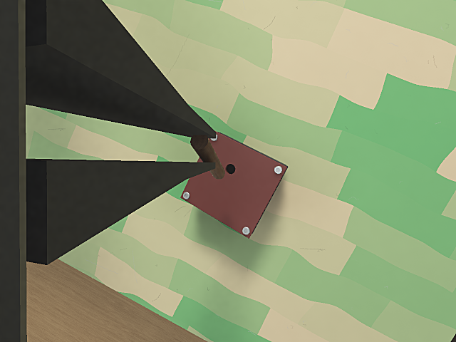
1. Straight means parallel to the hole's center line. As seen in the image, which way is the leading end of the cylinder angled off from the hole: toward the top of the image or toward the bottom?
bottom
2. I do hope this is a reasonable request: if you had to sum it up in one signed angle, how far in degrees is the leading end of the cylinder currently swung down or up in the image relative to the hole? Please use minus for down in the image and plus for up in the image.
-19°
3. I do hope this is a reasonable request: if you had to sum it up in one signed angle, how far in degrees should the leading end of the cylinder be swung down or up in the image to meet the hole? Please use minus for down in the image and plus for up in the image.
+19°
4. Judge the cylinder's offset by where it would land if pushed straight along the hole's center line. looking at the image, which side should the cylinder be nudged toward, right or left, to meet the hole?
left
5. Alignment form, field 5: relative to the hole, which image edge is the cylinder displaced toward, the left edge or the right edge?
Right edge
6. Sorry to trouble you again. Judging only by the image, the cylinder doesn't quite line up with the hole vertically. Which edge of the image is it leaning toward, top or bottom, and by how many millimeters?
Bottom, 3.5 mm
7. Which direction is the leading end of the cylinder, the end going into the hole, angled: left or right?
left
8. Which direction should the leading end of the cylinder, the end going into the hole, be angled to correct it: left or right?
right
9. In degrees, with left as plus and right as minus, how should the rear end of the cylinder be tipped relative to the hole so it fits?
+6°
